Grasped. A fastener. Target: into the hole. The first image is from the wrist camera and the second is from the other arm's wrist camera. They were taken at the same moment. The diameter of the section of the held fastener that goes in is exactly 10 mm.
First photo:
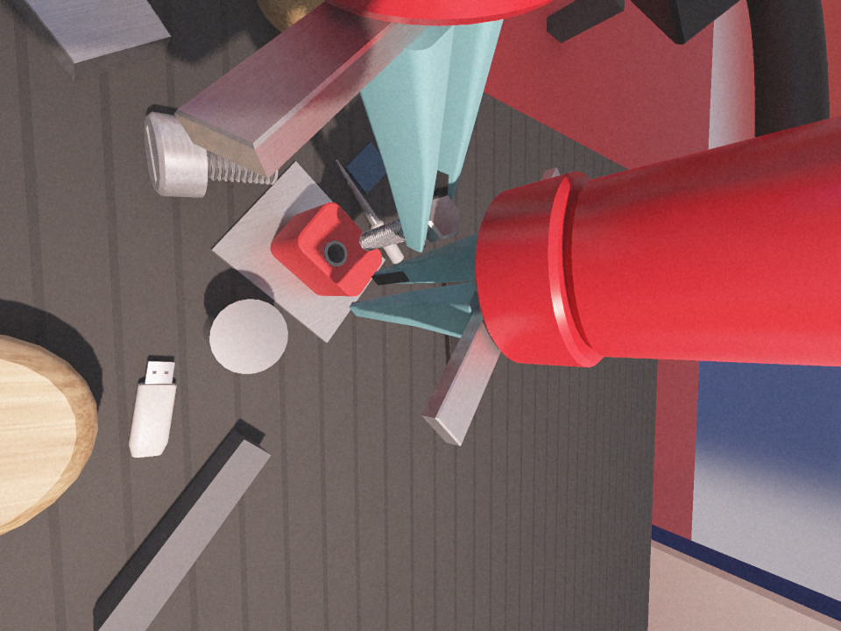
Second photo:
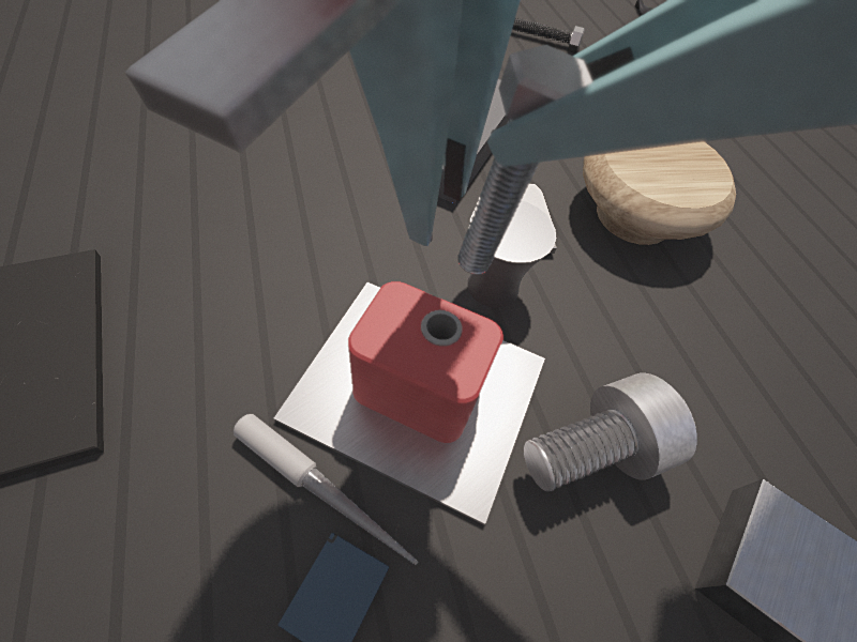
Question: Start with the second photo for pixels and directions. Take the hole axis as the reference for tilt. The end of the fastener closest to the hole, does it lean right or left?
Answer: It leans left.
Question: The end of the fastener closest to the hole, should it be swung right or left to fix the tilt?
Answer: It should be swung right.
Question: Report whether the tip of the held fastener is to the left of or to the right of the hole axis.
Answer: right
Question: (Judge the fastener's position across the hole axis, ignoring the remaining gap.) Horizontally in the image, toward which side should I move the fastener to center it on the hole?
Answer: The left.
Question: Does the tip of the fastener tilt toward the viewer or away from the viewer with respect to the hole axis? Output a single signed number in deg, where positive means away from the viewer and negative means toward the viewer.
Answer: 1
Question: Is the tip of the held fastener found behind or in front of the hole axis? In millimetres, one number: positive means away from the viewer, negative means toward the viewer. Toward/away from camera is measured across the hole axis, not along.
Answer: -0.5
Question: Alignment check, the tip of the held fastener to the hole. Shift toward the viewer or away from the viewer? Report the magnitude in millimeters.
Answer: away, 0.5 mm
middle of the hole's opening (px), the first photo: (336, 253)
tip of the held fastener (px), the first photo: (367, 241)
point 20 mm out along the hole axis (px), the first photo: (354, 250)
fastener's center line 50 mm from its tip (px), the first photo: (430, 220)
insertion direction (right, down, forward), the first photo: [-0.66, -0.05, 0.75]
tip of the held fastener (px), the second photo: (473, 261)
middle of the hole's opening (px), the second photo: (441, 326)
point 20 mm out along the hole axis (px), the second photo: (449, 294)
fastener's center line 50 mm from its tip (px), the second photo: (537, 111)
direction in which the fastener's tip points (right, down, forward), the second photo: [-0.18, 0.51, 0.84]
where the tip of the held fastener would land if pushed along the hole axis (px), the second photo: (454, 330)
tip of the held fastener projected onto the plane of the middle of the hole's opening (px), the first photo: (329, 248)
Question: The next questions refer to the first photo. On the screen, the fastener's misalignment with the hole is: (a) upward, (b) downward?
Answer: (a) upward
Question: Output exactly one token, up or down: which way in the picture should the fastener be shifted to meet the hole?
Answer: down
